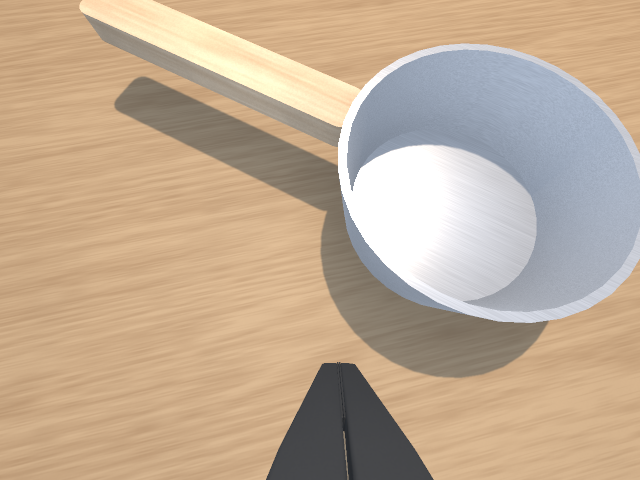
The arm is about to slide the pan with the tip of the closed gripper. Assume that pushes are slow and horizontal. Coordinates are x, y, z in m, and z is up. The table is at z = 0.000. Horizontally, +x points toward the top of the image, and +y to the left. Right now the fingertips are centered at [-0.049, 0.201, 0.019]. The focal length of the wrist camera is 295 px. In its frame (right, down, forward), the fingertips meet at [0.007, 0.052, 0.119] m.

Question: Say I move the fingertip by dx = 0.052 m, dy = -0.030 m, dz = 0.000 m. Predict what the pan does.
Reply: It slides along with almost no turn.
